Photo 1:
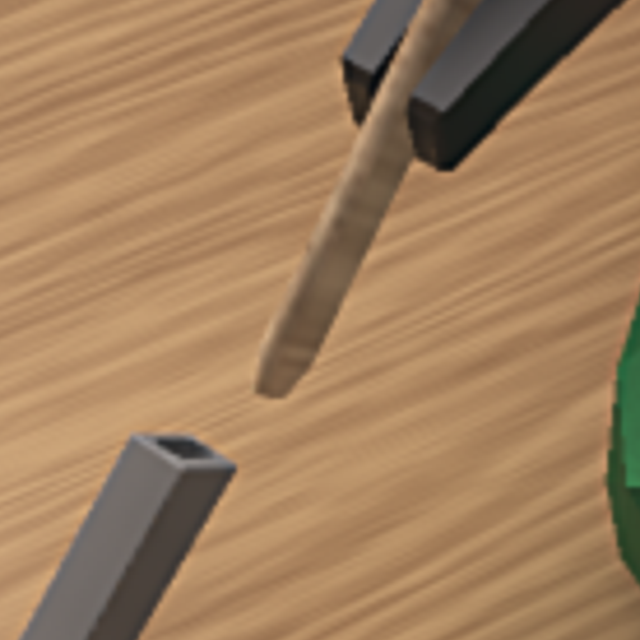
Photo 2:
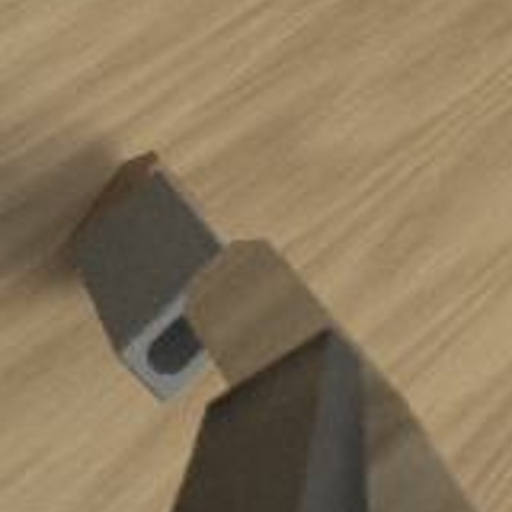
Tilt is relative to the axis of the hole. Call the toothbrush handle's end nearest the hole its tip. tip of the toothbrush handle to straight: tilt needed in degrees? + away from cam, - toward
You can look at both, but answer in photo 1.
+3°

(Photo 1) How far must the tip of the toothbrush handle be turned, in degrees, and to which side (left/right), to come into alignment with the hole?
5 degrees, left

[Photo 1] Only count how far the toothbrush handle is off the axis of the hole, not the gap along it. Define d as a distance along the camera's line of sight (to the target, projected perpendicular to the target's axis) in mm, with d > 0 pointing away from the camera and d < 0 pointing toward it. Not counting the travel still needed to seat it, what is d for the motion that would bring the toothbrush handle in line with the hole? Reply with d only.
9.0

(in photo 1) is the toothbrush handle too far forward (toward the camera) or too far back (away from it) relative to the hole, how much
too far forward, 9.0 mm

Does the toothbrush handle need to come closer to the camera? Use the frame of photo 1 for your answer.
No.

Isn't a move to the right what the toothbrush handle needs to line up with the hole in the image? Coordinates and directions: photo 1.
No

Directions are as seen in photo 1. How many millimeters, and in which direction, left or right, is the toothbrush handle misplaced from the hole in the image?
4.9 mm, right

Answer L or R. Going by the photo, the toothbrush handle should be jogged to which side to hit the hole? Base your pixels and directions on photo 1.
L
